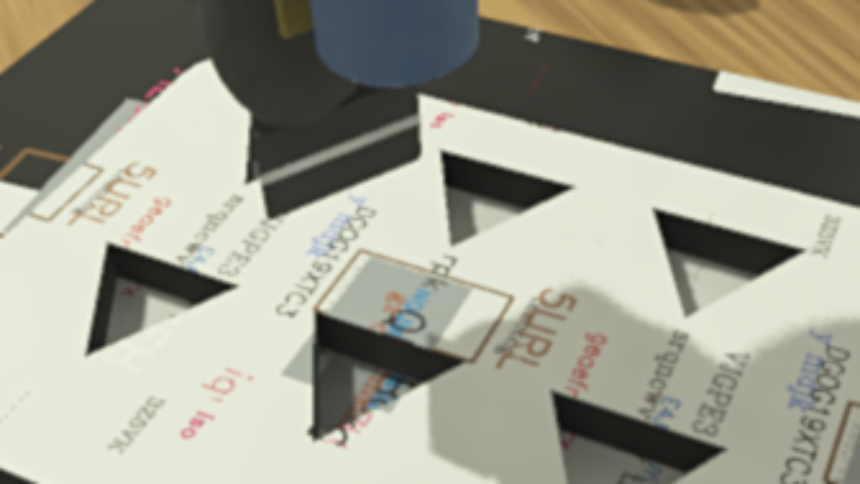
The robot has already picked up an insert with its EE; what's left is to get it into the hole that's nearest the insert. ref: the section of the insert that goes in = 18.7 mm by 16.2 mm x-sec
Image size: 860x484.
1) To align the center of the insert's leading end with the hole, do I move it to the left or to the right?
Right
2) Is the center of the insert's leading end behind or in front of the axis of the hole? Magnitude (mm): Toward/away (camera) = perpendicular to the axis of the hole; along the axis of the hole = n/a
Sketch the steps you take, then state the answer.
Leading end at [323, 165], hole at [364, 369]
Gap along the axis ≈ 25.9 mm
Pushed straight in, it lands at [344, 331]
Its miss has a component of 39.6 px away from the viewer
Scale that way ≈ 6.01 px/mm
Offset = 39.6 / 6.01 = 6.6 mm
Answer: 6.6 mm behind
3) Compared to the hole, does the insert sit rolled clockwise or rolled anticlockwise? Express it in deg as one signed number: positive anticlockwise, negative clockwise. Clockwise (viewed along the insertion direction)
-2
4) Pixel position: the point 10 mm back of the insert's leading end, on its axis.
[313, 88]
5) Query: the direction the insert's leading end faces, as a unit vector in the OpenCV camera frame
[0.03, 0.72, 0.69]
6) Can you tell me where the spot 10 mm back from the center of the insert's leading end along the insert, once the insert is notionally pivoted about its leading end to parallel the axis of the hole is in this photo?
[313, 88]
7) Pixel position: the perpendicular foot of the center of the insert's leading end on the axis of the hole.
[345, 202]
